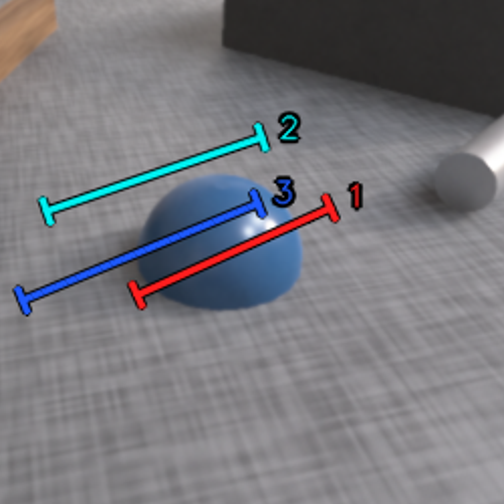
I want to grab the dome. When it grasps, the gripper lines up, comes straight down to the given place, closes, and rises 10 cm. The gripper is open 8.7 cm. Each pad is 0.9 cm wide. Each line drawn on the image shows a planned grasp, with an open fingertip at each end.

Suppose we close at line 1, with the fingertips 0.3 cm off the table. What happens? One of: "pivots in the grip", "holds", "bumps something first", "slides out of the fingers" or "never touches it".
holds
